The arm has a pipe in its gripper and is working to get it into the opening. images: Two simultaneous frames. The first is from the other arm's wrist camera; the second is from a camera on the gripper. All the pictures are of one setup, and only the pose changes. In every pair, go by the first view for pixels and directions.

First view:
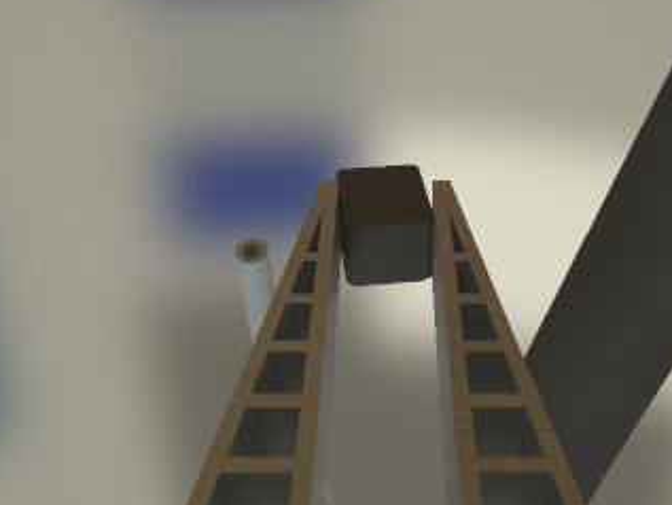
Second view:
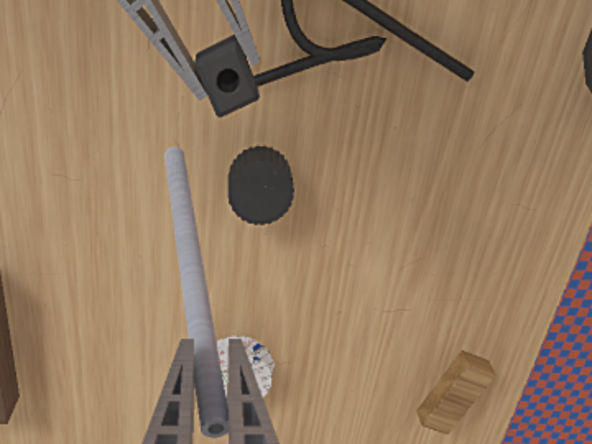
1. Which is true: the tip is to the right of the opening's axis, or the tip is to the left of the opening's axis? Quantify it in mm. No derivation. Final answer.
left, 28 mm

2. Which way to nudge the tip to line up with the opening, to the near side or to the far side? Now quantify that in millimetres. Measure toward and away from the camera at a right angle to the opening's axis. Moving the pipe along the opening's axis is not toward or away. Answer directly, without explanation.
near side, 13 mm
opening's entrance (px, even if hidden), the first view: [384, 259]
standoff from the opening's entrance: 6 mm

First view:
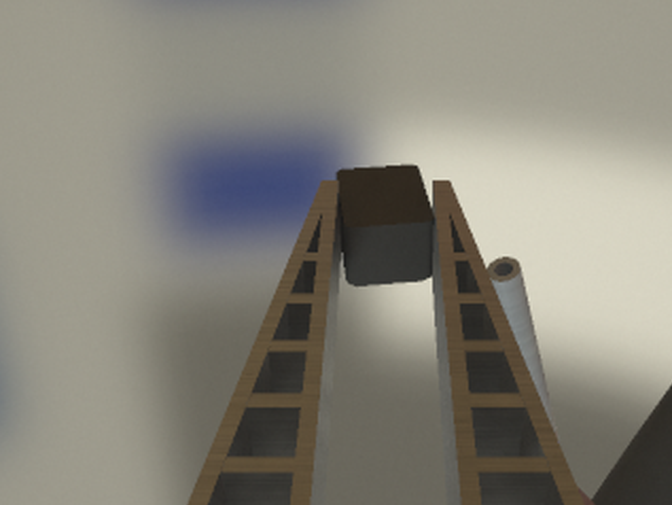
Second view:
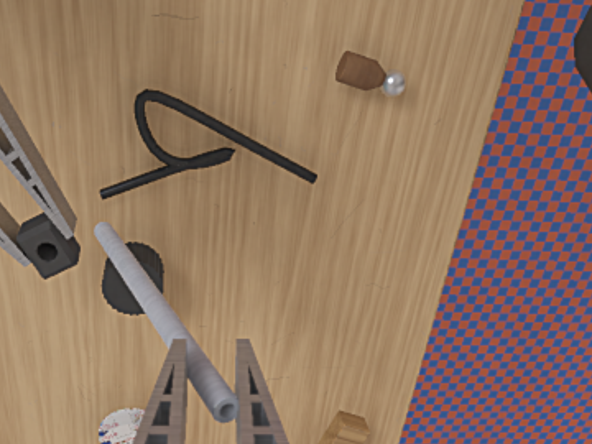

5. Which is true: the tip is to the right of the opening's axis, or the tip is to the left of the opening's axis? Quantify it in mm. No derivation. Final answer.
right, 25 mm

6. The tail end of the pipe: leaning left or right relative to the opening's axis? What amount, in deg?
right, 14°

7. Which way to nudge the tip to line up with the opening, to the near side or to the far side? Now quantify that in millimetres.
near side, 6 mm
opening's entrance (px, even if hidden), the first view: [384, 259]
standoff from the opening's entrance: 5 mm

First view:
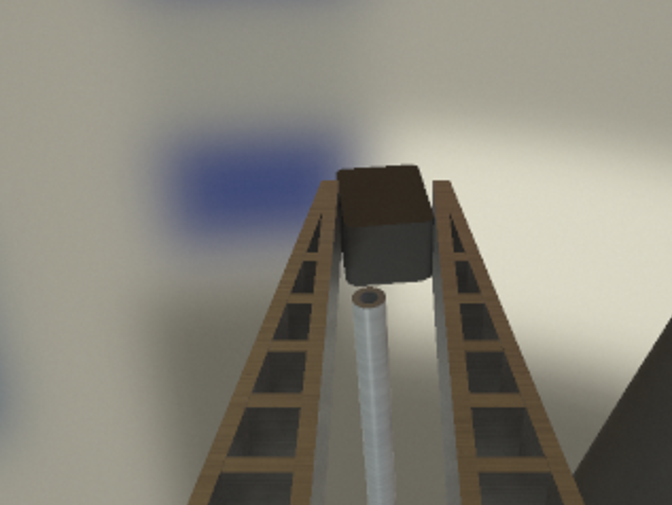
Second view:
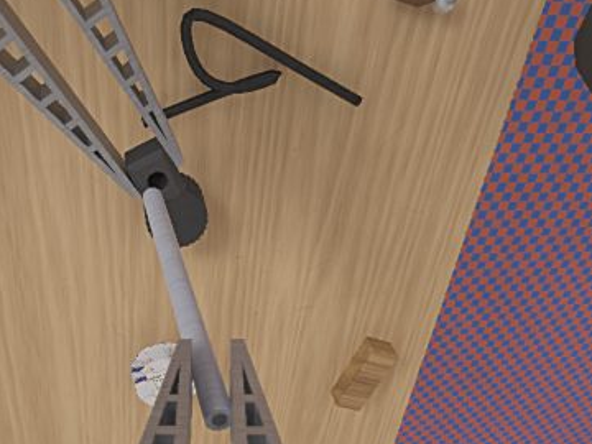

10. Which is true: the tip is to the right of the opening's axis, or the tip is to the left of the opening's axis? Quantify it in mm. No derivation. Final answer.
left, 3 mm

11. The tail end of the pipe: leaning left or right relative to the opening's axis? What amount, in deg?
right, 2°

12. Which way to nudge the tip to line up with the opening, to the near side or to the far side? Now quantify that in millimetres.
0 mm
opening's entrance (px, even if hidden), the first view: [384, 259]
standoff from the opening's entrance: 10 mm

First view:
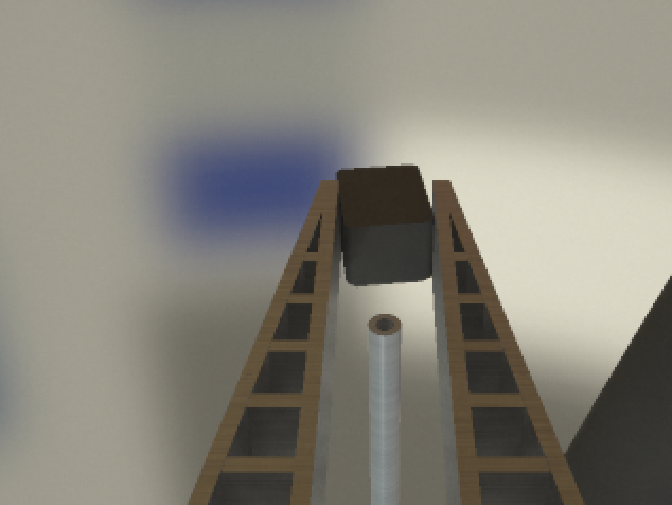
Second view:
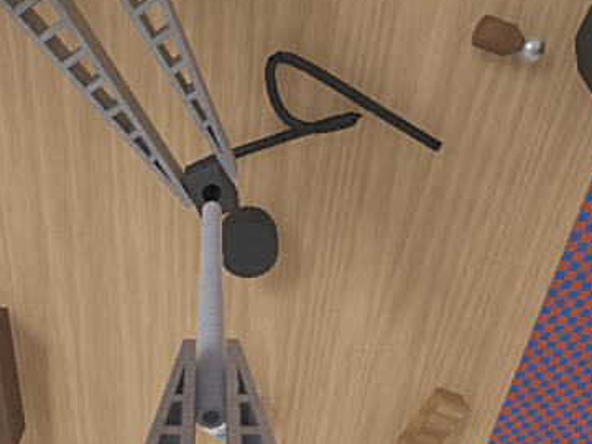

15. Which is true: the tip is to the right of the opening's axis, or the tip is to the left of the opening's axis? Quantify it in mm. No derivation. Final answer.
0 mm

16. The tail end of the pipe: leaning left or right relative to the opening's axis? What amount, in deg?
0°

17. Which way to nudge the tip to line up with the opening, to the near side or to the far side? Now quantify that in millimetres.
0 mm
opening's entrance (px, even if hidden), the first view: [384, 259]
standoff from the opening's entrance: 18 mm
